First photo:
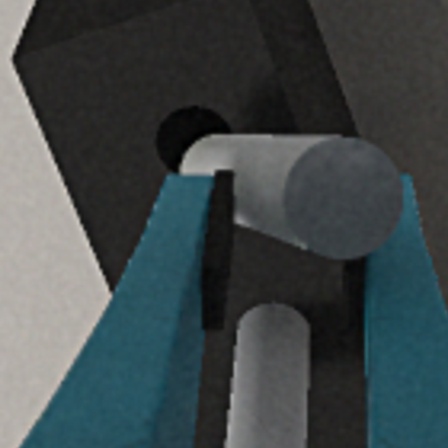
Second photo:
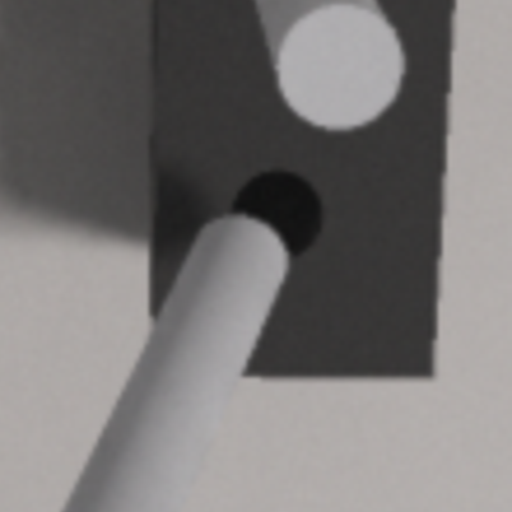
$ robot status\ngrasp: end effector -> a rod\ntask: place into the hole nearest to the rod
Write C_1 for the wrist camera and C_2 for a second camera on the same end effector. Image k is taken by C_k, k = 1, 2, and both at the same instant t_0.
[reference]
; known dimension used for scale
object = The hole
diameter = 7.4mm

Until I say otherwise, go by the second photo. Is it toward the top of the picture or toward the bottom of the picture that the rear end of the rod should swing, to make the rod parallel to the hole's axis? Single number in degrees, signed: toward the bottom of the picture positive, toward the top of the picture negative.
-17
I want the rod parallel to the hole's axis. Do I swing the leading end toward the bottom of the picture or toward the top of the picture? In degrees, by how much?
Down, 17°
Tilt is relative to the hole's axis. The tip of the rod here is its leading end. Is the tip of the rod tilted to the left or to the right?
The tip is tilted to the right.
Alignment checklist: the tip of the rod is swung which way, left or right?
right
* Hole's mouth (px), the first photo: (194, 142)
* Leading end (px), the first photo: (220, 173)
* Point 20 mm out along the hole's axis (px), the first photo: (180, 229)
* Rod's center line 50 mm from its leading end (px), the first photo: (295, 188)
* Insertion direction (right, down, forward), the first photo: [0.00, -0.34, 0.94]
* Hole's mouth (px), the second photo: (276, 216)
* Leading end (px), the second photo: (240, 256)
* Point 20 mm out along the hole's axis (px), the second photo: (292, 283)
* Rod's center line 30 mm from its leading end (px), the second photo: (132, 490)
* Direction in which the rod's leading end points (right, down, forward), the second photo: [0.27, -0.58, 0.77]
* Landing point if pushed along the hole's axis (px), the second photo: (234, 220)
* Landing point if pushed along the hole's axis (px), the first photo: (226, 127)
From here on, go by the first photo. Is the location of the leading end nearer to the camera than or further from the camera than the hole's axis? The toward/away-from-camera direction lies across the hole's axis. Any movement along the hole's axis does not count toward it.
Nearer
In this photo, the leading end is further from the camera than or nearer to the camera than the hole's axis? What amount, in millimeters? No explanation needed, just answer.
Nearer, 2.0 mm
